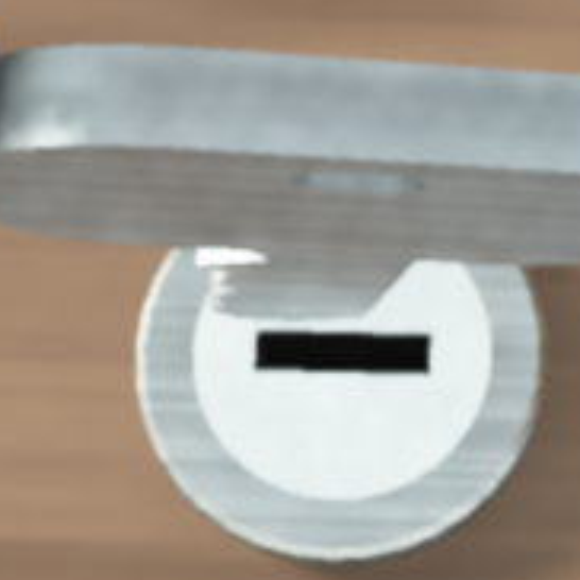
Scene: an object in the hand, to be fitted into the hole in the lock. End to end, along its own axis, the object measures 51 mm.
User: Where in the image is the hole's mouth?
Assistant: (343, 352)
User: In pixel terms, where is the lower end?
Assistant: (268, 300)
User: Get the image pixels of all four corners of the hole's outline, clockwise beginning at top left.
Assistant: (256, 329), (431, 334), (429, 375), (253, 371)
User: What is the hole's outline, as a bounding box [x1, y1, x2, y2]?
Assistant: [253, 329, 431, 375]
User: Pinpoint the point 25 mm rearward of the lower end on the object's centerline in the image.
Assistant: (308, 228)
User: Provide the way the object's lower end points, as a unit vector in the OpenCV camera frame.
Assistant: [-0.23, 0.19, 0.95]
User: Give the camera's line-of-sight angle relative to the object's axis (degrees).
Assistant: 7
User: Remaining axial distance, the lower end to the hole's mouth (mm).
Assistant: Can't tell exactly from nearly end-on: roughly 0 to 11 mm. A side view would help.
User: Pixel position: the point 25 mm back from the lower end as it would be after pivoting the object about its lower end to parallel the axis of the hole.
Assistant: (221, 144)
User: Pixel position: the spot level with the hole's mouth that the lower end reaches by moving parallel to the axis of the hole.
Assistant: (279, 336)
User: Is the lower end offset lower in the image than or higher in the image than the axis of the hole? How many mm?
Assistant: 0.7 mm higher
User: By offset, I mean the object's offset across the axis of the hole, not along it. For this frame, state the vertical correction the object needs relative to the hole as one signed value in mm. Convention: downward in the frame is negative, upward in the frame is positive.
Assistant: -0.7 mm
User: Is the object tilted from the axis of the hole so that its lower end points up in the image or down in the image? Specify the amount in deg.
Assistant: 7 deg up
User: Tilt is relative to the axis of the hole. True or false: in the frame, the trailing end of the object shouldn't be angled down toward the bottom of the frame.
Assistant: True
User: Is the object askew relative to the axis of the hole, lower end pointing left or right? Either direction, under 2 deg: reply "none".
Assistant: left
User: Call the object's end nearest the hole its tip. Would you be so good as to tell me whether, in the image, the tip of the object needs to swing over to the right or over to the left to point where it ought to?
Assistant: It needs to swing 8° over to the right.
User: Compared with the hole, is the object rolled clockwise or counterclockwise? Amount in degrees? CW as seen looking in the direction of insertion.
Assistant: 0 deg
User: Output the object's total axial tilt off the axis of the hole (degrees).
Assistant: 10
